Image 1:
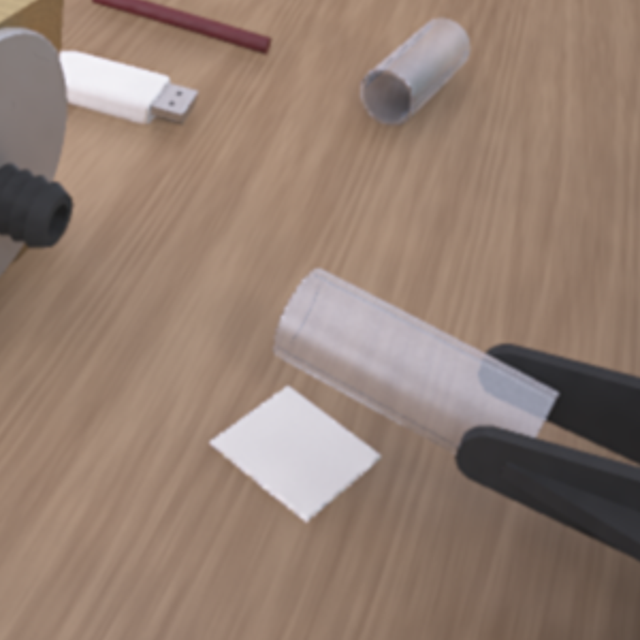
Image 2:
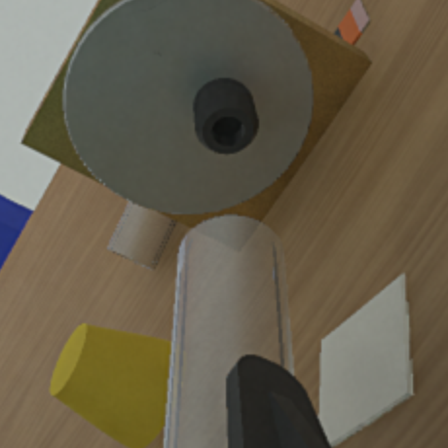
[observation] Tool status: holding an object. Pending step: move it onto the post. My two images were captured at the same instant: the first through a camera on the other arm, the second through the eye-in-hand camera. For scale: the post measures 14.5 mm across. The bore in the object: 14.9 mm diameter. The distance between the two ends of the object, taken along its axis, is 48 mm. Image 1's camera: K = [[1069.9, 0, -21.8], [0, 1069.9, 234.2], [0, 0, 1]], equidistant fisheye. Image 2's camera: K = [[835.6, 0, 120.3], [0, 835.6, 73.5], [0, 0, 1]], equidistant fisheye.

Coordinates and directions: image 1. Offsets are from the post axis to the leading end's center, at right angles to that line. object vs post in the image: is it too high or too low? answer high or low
high
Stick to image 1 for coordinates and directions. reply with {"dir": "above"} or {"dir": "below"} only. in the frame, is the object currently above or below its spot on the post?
{"dir": "above"}
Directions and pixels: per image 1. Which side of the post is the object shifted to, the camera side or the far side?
The camera side, 2.7 mm.
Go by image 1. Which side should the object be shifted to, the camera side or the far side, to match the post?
The far side, 2.7 mm.
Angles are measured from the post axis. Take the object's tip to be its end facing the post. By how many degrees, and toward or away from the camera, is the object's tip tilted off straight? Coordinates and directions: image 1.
5 degrees, away from the camera.
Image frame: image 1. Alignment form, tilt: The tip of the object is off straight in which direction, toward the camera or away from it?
The tip is off straight by 5° away from the camera.
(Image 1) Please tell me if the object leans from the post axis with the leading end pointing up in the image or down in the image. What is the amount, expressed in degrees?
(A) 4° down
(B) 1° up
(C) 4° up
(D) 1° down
C
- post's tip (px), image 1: (58, 221)
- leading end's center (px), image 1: (297, 311)
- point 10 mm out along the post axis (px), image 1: (101, 239)
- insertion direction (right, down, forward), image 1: [-0.81, -0.36, 0.45]
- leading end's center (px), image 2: (231, 256)
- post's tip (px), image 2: (228, 131)
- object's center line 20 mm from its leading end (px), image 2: (231, 342)
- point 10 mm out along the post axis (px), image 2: (231, 151)
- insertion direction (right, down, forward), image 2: [0.04, -0.36, 0.93]
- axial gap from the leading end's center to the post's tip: 51.2 mm
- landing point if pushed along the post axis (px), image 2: (213, 127)
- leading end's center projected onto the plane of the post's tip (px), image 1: (56, 209)
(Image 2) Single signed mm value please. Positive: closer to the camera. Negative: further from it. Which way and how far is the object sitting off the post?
1.5
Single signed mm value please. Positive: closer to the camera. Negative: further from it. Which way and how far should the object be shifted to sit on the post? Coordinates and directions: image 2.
-1.5
